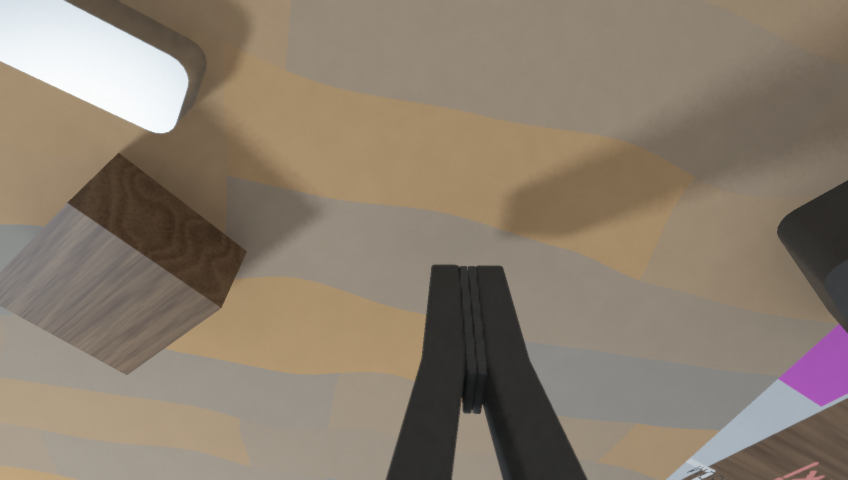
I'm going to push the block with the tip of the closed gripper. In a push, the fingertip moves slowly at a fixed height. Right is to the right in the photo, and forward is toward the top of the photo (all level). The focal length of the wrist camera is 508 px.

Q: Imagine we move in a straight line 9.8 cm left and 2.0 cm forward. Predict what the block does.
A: It slides, and turns counterclockwise by about 35° (seen from above).
